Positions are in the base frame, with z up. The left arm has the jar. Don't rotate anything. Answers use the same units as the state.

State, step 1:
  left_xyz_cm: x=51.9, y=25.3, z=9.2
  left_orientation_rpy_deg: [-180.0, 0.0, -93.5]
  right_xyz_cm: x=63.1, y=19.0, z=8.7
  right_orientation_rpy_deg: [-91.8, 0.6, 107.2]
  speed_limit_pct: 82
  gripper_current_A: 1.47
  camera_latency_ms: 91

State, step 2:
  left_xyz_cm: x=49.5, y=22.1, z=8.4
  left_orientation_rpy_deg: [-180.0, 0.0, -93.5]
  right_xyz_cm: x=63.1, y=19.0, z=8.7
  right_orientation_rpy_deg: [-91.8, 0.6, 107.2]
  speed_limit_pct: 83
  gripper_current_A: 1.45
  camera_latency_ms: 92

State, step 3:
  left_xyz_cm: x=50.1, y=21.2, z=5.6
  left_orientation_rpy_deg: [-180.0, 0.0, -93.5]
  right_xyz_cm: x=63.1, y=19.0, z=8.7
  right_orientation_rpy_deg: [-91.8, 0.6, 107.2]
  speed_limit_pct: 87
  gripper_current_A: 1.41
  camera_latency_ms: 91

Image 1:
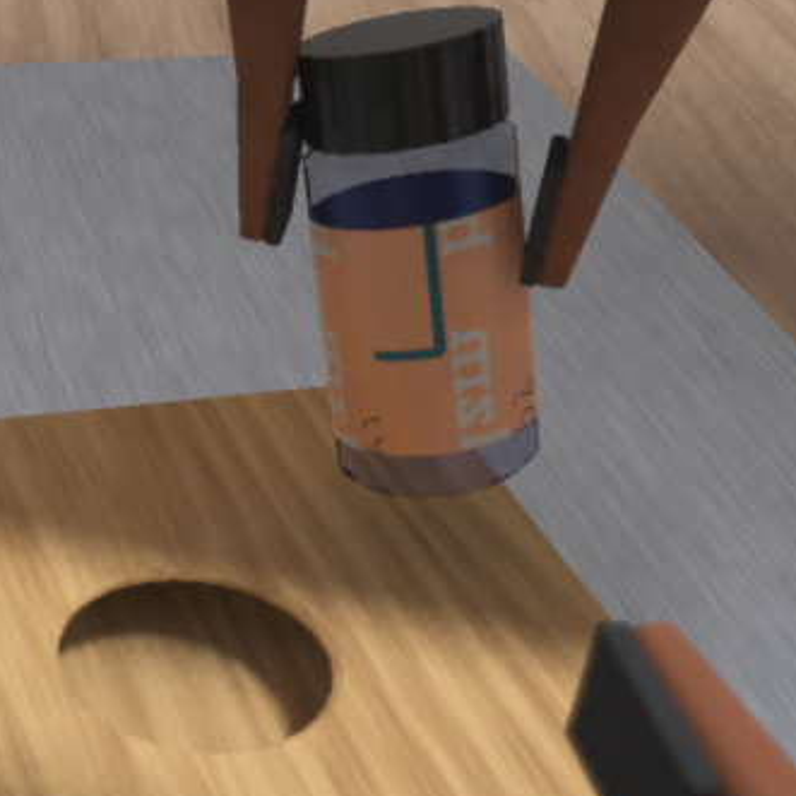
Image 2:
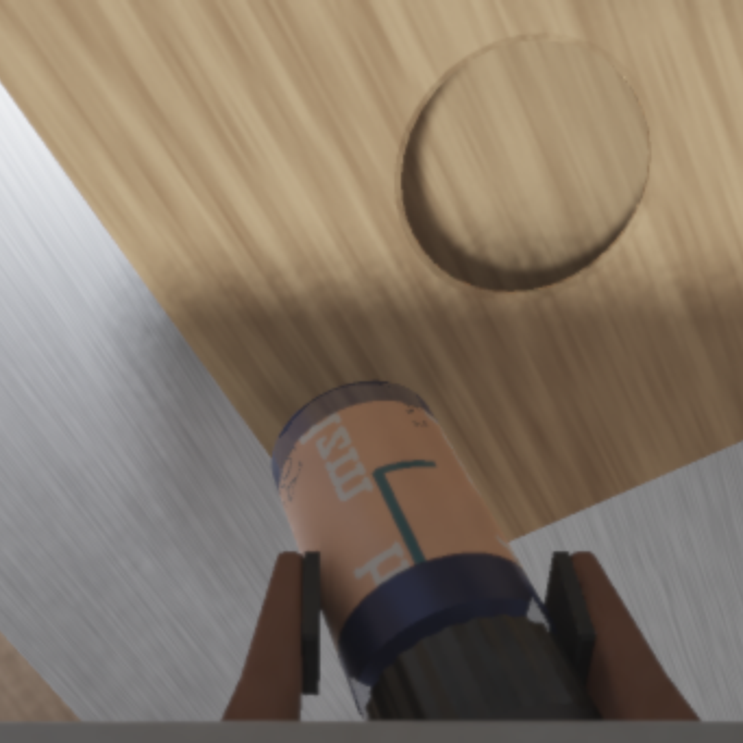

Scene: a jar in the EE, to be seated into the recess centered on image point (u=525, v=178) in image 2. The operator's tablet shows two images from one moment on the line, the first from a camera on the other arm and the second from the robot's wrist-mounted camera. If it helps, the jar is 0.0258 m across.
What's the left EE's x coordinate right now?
50.1 cm
